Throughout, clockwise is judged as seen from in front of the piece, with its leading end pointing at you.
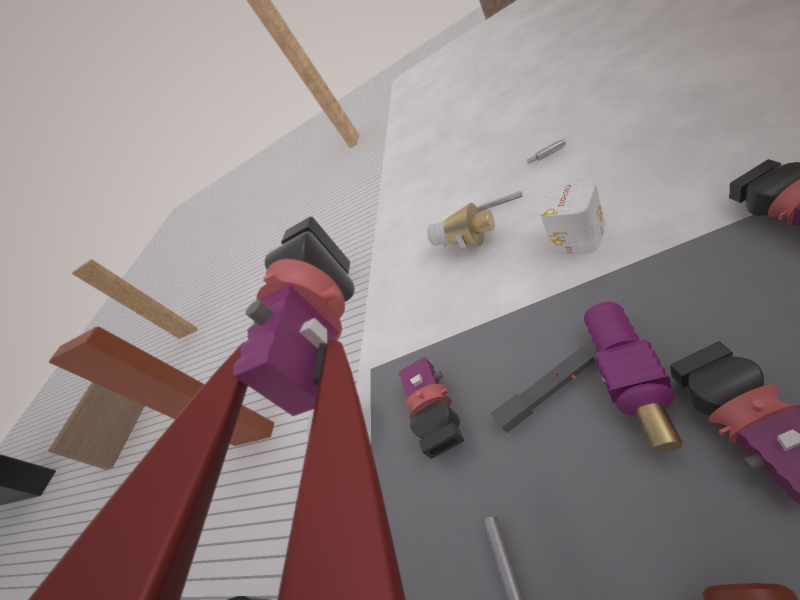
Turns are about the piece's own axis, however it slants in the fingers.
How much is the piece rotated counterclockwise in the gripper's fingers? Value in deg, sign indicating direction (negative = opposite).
-31
